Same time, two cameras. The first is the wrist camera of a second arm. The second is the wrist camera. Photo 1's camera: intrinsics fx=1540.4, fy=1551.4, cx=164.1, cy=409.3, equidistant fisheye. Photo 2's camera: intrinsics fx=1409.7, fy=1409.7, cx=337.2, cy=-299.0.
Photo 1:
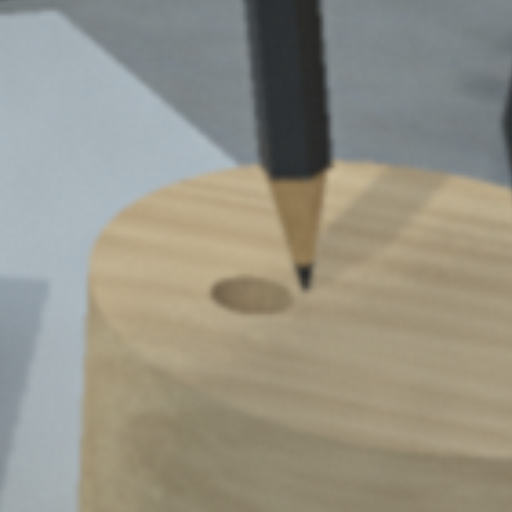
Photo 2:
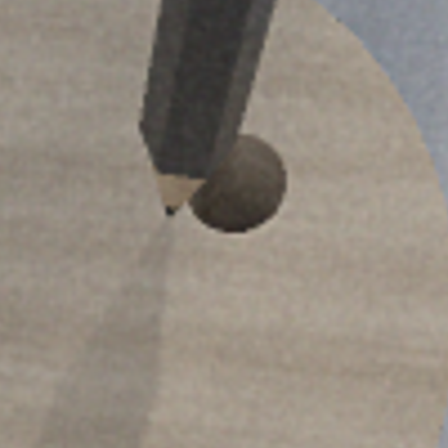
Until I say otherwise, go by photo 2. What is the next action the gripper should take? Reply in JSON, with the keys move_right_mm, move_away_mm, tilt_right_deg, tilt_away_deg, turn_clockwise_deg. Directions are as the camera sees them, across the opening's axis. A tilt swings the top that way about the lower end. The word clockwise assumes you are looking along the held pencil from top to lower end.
{"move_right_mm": 6.6, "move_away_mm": 1.8, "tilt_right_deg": -10, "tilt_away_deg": 0, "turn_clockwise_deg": 0}
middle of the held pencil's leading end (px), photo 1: (305, 289)
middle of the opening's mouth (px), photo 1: (252, 295)
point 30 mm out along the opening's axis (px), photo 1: (276, 54)
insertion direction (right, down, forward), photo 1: [-0.06, 0.85, 0.52]
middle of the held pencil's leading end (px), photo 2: (170, 212)
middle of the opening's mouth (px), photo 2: (235, 182)
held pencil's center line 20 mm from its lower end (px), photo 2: (192, 114)
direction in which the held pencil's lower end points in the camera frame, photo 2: [-0.18, 0.68, 0.71]
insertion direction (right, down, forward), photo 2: [-0.01, 0.67, 0.75]
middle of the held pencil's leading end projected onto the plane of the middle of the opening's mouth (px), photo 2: (170, 213)
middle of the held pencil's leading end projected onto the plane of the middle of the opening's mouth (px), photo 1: (305, 291)

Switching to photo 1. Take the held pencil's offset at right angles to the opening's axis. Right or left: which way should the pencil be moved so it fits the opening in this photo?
left

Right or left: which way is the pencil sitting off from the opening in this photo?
right

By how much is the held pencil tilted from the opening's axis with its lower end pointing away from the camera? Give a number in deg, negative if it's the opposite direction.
1.3
